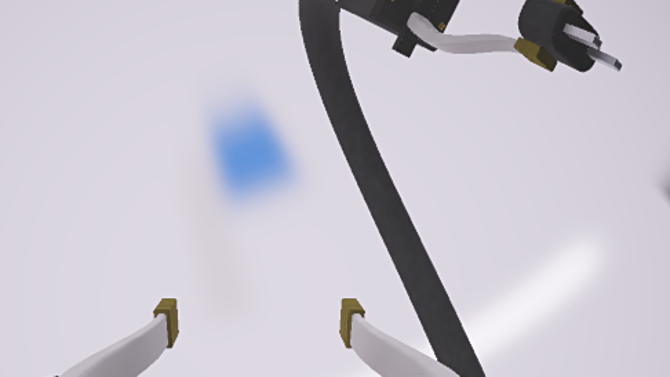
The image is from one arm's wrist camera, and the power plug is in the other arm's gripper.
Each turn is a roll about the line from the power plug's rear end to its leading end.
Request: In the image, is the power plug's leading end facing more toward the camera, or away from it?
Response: toward
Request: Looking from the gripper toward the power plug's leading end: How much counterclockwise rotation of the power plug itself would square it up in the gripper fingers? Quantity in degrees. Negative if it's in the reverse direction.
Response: +3.9
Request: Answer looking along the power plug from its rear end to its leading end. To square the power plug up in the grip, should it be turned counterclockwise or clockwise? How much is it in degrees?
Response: 3.9° counterclockwise
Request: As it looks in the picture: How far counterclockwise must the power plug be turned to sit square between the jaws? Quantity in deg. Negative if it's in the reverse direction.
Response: -3.9
